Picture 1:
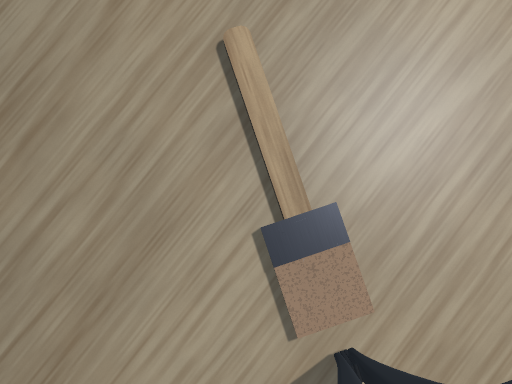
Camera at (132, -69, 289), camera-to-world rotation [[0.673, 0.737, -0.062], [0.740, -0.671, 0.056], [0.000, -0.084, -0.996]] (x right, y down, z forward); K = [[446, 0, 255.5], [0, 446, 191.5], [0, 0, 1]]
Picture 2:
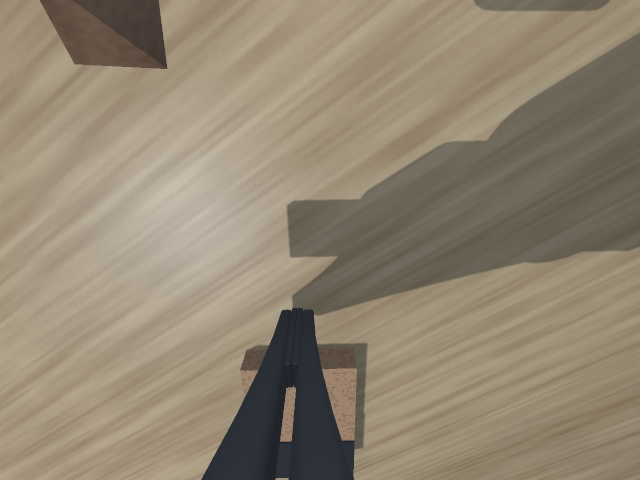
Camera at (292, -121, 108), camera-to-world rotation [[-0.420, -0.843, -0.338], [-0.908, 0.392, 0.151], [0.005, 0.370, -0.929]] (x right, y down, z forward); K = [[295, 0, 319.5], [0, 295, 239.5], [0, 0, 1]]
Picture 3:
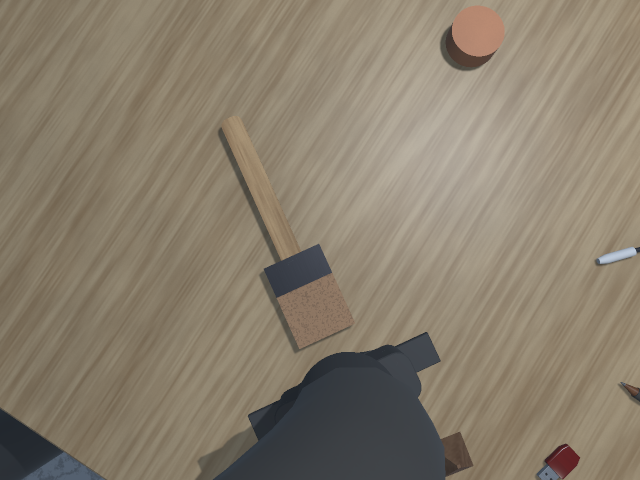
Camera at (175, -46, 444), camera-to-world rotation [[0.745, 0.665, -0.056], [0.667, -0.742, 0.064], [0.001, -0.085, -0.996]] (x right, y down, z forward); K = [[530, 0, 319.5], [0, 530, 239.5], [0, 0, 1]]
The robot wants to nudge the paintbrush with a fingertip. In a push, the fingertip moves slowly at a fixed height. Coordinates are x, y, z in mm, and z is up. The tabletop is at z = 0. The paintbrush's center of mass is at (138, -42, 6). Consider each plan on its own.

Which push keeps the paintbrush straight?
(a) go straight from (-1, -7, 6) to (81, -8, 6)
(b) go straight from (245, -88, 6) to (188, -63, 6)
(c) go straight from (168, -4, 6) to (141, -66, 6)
(b)

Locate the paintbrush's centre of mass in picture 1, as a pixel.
(294, 207)
